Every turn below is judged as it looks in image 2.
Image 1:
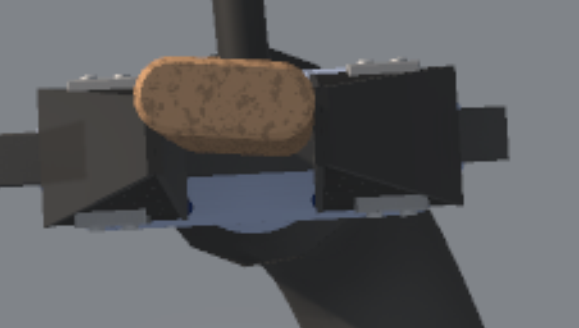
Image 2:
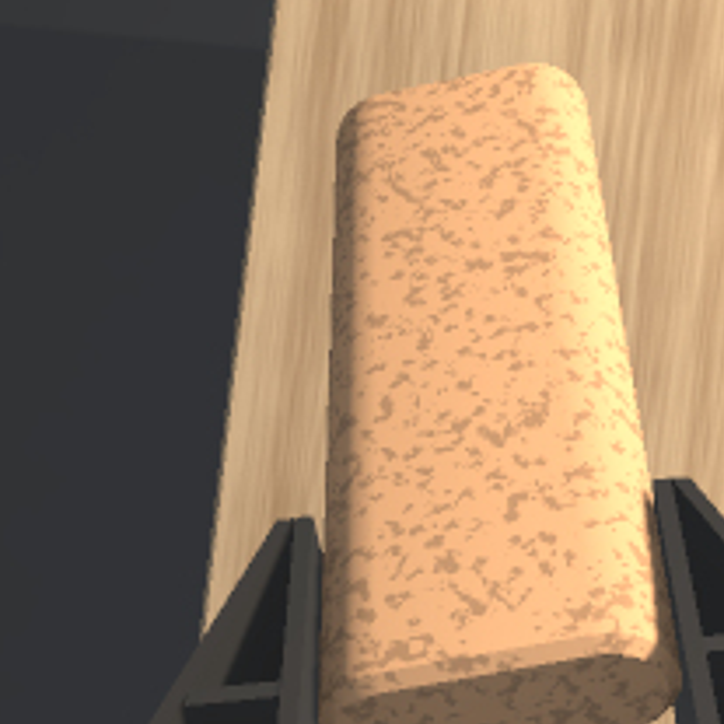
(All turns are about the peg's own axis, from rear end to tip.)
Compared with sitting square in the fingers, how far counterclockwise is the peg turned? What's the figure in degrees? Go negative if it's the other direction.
6
